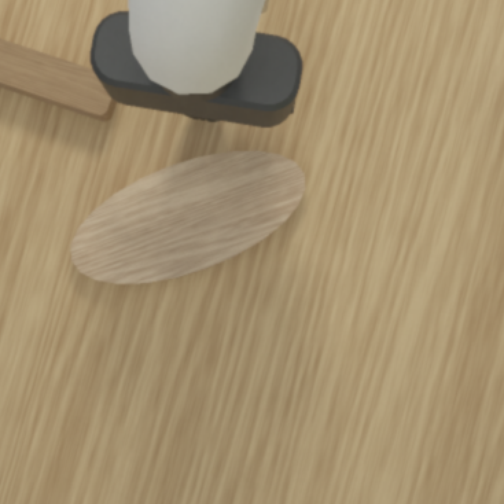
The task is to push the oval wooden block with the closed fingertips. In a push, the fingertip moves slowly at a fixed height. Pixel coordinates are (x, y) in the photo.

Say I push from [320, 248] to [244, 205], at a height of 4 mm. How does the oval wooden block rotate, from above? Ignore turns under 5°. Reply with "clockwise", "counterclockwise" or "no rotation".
counterclockwise
